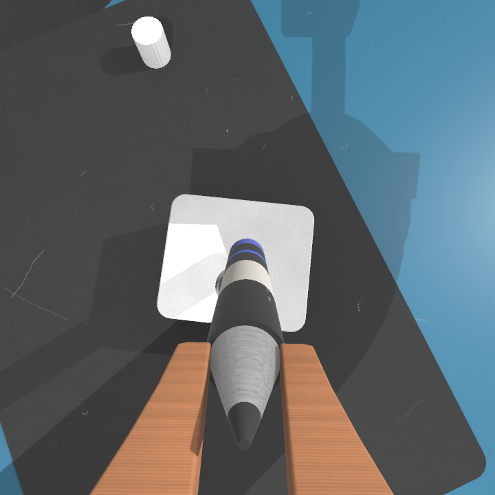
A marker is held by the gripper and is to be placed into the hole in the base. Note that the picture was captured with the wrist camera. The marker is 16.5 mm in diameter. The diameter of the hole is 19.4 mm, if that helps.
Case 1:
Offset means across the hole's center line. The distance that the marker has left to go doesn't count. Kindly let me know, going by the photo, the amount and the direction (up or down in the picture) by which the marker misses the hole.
Up, 13.6 mm
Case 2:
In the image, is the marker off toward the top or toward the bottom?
Top
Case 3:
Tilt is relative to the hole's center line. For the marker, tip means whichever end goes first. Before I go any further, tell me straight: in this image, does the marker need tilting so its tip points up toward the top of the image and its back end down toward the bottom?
No
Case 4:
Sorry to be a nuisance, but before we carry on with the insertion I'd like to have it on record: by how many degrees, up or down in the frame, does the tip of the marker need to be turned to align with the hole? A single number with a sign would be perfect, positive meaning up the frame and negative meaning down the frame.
-19°
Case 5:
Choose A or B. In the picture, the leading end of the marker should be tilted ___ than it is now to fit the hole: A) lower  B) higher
A
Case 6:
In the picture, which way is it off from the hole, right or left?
right
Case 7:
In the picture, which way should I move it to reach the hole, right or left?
left
